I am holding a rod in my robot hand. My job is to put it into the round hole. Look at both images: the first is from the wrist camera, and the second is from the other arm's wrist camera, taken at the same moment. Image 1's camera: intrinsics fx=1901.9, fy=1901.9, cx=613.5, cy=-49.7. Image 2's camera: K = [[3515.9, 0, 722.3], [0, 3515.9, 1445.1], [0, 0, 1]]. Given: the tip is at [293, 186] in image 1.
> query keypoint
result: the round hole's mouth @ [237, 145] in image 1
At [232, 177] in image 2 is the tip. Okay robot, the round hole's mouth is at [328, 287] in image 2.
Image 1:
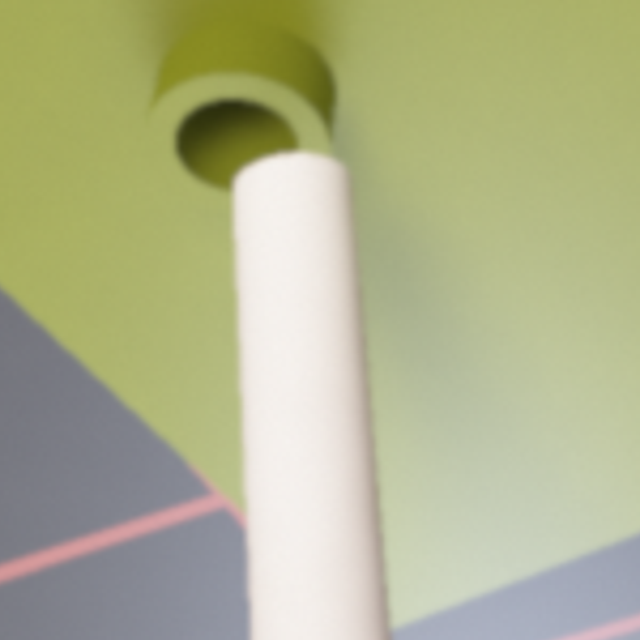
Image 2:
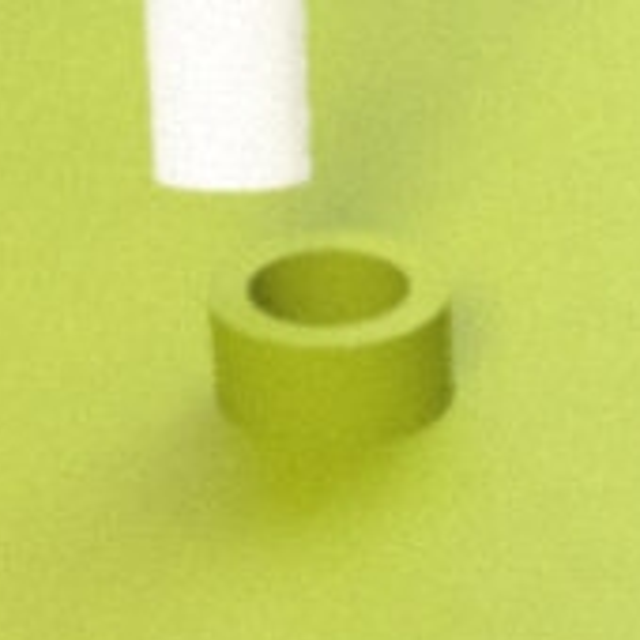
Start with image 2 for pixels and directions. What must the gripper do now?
Tilt the rod's rear end 2° to the left and 18° toward the viewer, pivoting on its tip. Shift the rod 4.5 mm to the right and 1.2 mm toward the viewer. Then slide it straight in.
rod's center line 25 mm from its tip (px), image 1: [316, 554]
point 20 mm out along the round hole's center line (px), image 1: [195, 365]
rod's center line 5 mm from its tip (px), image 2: [227, 73]
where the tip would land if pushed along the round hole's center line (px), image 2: [241, 280]
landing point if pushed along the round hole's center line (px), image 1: [301, 131]
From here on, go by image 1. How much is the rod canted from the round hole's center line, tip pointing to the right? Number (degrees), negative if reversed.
-11
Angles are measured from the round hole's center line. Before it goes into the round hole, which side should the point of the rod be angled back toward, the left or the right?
It should be angled back toward the right.
